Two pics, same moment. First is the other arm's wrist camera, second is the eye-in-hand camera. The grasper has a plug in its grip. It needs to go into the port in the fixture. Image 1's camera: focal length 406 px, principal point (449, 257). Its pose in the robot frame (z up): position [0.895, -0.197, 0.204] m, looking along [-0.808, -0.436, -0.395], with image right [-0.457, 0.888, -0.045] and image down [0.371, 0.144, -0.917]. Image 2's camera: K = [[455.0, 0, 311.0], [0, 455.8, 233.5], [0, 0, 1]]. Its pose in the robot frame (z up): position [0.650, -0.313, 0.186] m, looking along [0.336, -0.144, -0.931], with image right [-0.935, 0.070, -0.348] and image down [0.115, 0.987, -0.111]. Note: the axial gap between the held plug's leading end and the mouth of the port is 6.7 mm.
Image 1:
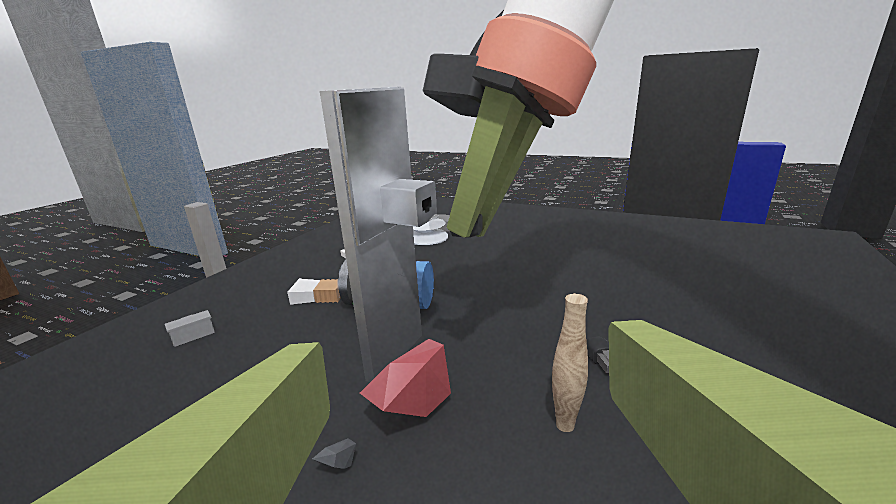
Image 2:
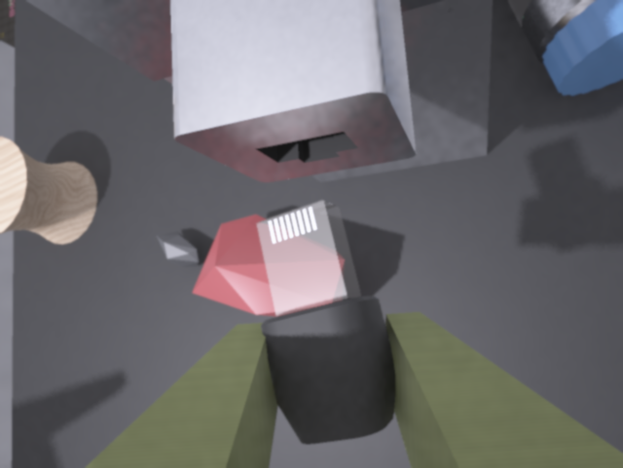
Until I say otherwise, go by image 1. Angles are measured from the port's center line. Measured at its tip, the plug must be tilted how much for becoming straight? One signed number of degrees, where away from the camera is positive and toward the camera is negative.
+9.1°
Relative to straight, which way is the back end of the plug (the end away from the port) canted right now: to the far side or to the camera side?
Far side
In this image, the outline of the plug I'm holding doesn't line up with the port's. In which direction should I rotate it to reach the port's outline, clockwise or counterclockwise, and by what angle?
Clockwise, 3.1°.
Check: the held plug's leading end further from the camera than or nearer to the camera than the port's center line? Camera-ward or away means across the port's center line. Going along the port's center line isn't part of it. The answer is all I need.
nearer
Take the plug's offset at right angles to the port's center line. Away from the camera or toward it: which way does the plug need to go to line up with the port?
away
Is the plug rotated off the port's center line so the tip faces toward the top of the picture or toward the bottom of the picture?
down
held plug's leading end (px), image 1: (432, 221)
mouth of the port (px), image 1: (426, 203)
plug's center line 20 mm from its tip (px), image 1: (461, 223)
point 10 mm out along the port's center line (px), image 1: (440, 205)
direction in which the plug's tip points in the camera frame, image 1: [-0.95, -0.08, 0.30]
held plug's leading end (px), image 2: (298, 214)
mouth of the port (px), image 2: (307, 148)
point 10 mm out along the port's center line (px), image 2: (313, 221)
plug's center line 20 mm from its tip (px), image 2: (327, 341)
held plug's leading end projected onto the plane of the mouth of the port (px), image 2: (295, 173)
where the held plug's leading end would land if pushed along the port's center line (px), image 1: (423, 220)
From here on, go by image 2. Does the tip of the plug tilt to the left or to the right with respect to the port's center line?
left
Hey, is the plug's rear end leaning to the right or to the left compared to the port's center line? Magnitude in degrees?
9.0° right
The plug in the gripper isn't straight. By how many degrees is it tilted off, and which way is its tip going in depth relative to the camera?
3.5°, tip away from the camera
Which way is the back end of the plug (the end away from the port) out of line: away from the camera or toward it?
Toward it
